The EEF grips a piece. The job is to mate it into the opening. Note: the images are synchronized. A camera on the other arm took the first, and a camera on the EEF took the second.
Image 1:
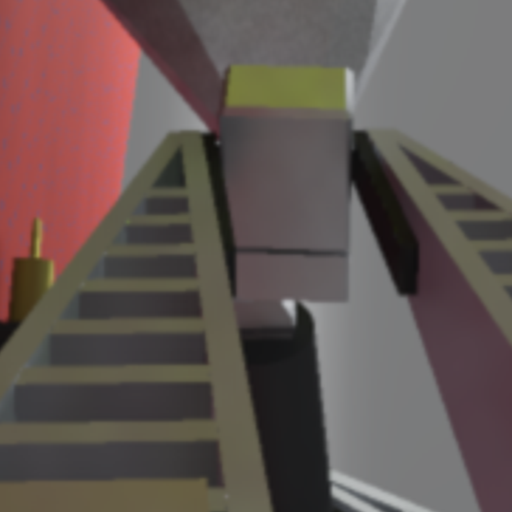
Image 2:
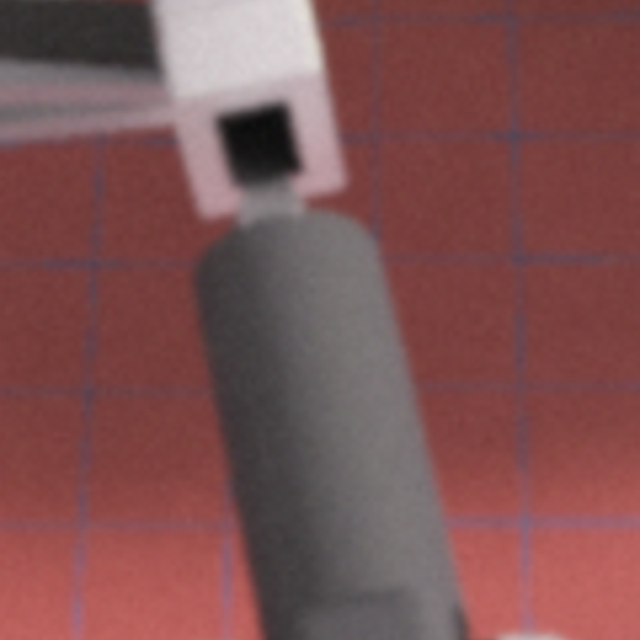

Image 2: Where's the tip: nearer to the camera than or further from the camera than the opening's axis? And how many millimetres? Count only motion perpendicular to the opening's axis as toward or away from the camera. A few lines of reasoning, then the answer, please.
Image 2: tip at (271,210), opening at (259,145)
Image 1: tip at (255,292), opening at (286,272)
Let g be the gap along the axis, d the offset away from image 2's camera, and s the offset to the right in image 2
s ≈ -0.1 mm
In image 2 it looks 4.2 mm out along the axis: 0.82 g + 0.57 d = 4.2
In image 1 it looks -3.5 mm across the axis (right is positive): -1.0 d + 0.01 s = -3.5
Solving: g = 2.7 mm, d = 3.5 mm
So: further, 3.5 mm
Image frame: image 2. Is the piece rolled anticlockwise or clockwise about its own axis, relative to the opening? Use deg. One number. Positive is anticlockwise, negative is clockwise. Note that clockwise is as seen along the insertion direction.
-1
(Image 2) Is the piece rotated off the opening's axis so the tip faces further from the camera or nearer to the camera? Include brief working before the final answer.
If it were straight, the piece would be seen about 57° from end-on
It's seen about 52° from end-on
Its rear end leans 57 - 52 = 5° nearer to the camera, so its tip points further from the camera
So: further
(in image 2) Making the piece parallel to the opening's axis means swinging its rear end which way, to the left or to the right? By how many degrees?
left, 1 degree
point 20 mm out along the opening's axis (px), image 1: (286,410)
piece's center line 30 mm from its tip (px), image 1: (280,487)
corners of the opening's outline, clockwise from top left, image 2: (210,113), (289,96), (307,175), (231,192)
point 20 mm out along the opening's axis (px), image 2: (313,415)
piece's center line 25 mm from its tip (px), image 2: (343,535)
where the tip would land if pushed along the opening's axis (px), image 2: (264,175)
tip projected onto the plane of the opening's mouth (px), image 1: (255,272)
